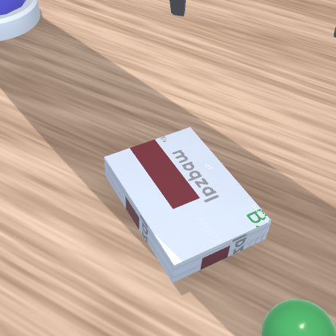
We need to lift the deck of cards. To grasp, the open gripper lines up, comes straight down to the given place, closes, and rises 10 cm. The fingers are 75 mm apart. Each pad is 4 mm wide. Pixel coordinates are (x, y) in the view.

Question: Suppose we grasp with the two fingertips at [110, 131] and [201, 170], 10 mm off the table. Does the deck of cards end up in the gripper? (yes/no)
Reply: no
